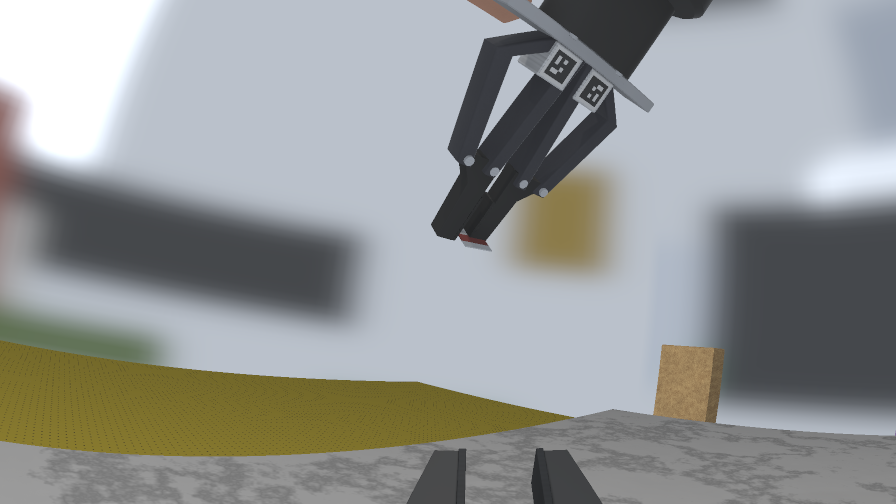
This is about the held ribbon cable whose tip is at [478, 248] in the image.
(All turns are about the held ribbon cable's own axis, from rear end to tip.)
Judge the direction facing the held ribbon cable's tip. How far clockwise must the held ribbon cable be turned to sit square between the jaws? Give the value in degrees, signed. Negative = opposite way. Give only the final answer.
4
